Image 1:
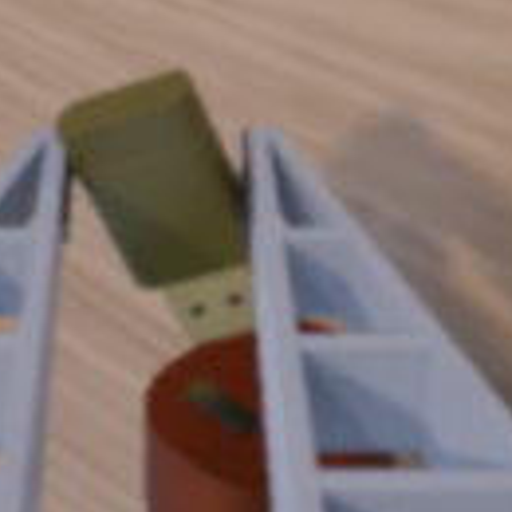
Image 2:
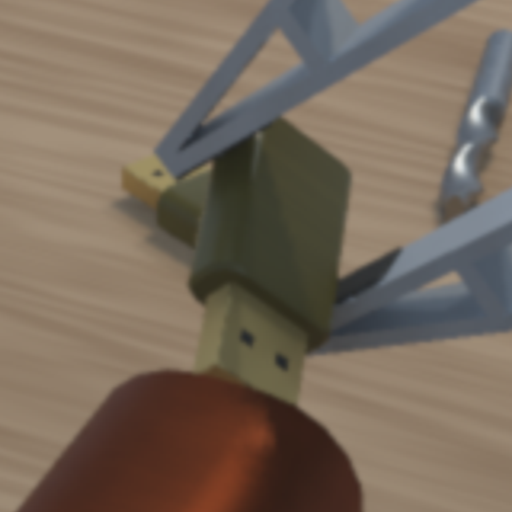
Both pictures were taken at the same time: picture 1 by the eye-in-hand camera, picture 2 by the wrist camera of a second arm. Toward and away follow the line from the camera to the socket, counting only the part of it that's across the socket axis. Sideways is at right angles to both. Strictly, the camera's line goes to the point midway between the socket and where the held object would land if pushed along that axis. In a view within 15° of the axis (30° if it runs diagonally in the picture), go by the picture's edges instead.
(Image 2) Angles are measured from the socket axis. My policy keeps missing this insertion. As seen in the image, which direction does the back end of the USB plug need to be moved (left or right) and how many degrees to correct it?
Right, 19.8 degrees

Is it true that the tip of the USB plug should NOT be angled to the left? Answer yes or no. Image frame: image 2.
no

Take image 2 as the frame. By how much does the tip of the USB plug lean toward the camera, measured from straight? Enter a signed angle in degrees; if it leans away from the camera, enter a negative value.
-10.0°

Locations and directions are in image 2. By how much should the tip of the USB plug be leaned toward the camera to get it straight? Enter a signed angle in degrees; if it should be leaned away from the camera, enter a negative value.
10.0°

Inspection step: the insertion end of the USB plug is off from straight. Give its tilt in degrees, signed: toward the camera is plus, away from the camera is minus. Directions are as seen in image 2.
-10.0°

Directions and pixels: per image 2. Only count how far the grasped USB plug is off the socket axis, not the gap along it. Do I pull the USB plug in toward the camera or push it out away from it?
Pull it in toward the camera, 1.4 mm.

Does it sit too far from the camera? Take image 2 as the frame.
Yes.
